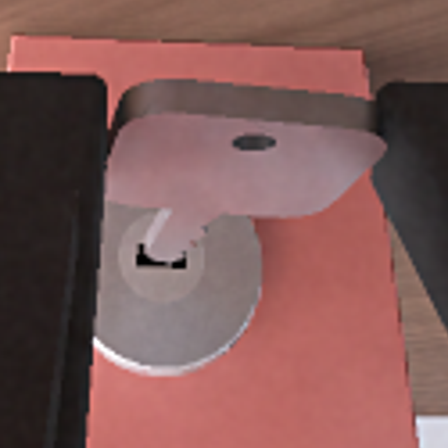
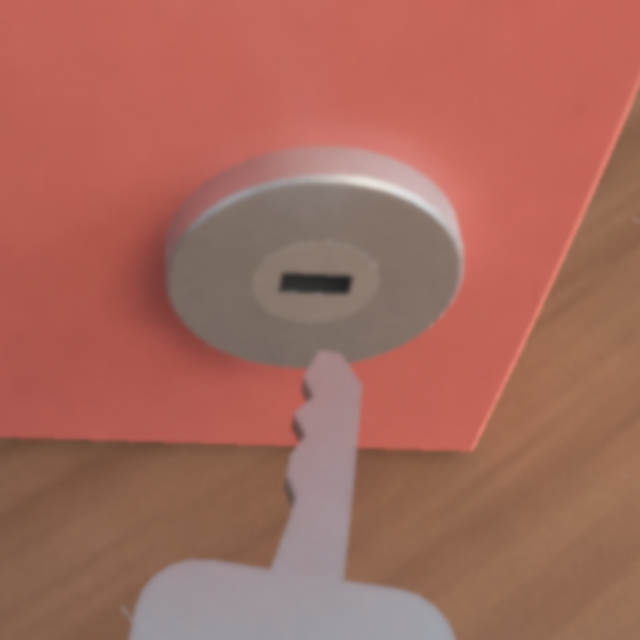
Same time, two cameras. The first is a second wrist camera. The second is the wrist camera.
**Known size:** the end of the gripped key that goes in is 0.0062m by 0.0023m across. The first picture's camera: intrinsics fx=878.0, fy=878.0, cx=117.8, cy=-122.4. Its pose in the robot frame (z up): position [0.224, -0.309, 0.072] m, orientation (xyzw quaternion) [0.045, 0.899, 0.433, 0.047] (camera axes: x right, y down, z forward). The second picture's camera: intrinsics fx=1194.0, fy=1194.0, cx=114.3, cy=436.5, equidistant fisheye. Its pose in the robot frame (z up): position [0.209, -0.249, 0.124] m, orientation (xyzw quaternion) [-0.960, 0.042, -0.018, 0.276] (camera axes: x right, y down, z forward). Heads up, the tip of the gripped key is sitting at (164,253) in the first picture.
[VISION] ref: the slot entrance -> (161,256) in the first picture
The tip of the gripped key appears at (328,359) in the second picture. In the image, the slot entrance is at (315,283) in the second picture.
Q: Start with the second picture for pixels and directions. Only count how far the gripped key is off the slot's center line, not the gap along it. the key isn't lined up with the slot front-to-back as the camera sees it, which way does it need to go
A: back, away from the camera

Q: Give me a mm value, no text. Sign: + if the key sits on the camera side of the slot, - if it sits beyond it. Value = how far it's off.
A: 2.5

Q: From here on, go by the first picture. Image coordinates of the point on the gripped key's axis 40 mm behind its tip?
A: (246,133)

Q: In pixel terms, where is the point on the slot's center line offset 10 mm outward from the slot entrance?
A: (164,234)

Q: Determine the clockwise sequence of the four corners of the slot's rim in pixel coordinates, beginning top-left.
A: (137,243), (186,246), (186,268), (136,266)

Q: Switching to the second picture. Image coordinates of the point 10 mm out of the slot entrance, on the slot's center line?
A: (323,369)

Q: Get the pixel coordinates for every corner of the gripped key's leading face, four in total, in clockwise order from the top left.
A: (319,350), (340,353), (336,368), (316,365)

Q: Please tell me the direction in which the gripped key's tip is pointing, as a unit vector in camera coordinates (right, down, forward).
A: [0.19, -0.84, 0.52]

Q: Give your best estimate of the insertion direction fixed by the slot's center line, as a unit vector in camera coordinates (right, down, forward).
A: [0.03, -0.85, 0.53]

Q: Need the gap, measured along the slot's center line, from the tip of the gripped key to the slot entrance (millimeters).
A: 10.7 mm

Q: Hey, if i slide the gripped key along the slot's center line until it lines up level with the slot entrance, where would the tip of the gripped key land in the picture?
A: (319,266)

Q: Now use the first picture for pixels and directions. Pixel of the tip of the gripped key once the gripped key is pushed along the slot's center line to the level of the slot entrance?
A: (161,275)
